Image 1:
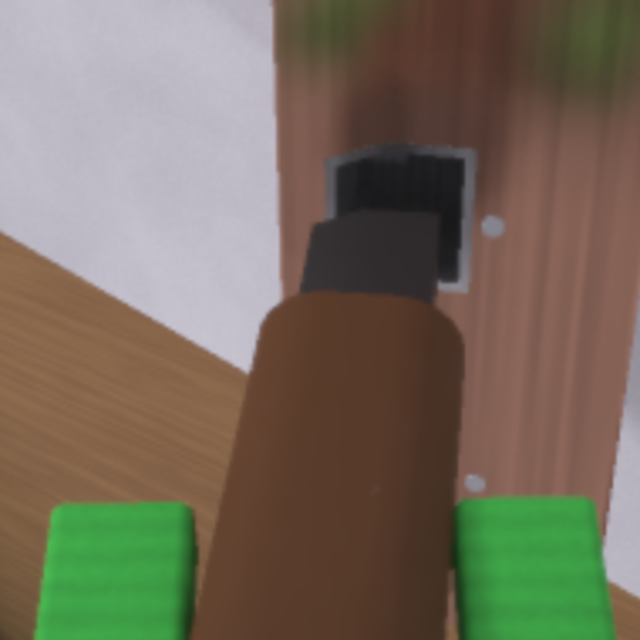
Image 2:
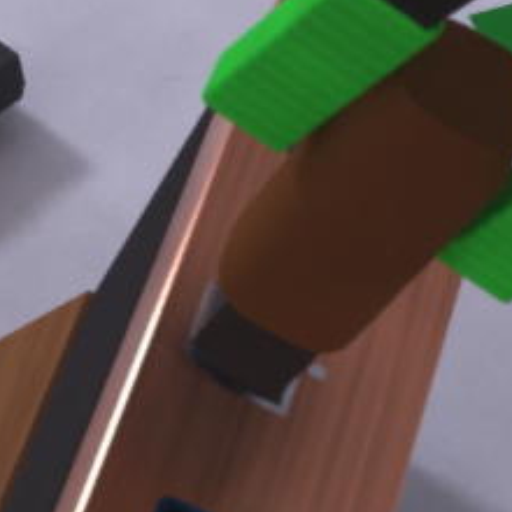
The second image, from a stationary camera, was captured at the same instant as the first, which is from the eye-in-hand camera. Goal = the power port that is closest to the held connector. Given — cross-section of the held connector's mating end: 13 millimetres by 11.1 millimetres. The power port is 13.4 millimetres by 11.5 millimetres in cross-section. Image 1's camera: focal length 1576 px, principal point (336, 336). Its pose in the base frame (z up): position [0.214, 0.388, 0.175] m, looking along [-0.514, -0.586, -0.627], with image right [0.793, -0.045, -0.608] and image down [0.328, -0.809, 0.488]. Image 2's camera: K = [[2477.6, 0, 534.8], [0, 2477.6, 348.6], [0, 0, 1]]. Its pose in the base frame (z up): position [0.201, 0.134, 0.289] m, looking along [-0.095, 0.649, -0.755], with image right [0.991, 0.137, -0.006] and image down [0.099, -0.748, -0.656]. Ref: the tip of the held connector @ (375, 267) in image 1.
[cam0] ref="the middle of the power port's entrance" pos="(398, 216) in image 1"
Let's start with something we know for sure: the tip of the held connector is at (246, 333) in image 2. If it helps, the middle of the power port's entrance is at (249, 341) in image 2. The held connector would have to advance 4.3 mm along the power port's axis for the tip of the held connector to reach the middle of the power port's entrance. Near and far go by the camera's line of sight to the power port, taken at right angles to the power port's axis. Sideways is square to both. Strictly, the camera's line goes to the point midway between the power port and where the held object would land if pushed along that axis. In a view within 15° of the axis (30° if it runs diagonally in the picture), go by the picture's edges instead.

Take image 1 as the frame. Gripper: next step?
Tilt the held connector's back end 4 degrees left and 3 degrees towards the camera, pivoting on its tip. Shift the held connector 0.08 cm right and 0.29 cm towards the camera. Then push it straight in.
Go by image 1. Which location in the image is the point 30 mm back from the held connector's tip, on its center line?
(339, 517)
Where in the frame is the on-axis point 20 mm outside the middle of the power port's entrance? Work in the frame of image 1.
(363, 352)
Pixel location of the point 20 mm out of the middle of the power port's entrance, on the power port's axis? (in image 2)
(317, 244)
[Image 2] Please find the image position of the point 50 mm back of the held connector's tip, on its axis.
(455, 100)
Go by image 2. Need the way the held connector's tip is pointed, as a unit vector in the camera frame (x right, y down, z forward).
[-0.49, 0.45, 0.75]
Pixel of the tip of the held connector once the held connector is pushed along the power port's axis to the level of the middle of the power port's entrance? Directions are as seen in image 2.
(232, 353)
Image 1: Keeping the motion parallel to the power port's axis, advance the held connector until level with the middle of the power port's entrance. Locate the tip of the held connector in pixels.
(382, 240)
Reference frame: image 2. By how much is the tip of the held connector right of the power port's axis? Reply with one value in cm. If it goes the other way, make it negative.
-0.08
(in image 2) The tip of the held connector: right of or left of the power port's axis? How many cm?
left, 0.08 cm
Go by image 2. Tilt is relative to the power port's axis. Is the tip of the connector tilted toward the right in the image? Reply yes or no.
no
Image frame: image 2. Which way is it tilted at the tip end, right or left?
left
